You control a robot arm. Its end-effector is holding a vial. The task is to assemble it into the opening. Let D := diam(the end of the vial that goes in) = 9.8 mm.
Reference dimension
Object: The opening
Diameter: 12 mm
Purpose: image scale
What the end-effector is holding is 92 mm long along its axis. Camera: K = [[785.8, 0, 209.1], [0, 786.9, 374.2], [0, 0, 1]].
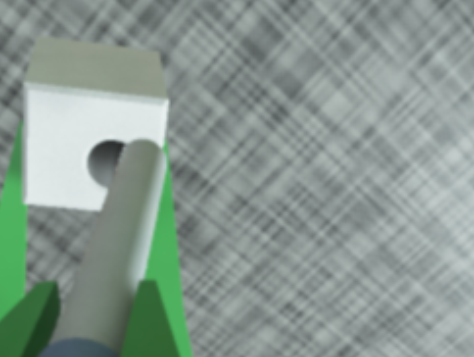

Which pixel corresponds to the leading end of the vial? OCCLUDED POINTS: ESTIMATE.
(143, 159)
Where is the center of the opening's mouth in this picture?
(112, 165)
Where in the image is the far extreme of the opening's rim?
(113, 190)
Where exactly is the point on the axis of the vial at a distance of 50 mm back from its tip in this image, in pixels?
(114, 263)
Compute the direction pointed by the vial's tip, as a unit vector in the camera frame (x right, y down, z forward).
[0.02, -0.55, 0.84]
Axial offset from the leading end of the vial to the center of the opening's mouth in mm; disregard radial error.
16.5 mm
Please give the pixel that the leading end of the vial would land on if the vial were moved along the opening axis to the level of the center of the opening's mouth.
(141, 133)
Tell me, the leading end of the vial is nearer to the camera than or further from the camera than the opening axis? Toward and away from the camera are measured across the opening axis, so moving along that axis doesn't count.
Nearer
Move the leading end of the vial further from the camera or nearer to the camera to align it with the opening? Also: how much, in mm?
Further, 7.5 mm
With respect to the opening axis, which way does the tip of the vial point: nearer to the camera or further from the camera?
Further
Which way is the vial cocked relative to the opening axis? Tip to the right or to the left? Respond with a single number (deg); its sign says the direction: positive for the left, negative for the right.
-7
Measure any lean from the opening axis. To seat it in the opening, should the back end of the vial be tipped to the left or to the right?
right
